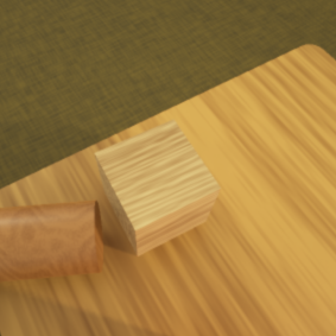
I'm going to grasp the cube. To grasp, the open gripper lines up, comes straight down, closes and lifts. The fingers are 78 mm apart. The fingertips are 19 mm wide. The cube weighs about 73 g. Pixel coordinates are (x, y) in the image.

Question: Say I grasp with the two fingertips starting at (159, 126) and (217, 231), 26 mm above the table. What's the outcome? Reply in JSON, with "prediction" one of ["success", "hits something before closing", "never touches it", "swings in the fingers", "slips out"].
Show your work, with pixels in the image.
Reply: Way in: clear.
The fingers overlap it by 24 mm from their tips.
Width at the pads: 50 mm
Once gripped, the pads press on it head-on.
Weight: about 73 g
Center of mass: (155, 190), 22 mm horizontally from the middle of where it's gripped
The pads can hold that.
Answer: {"prediction": "success"}
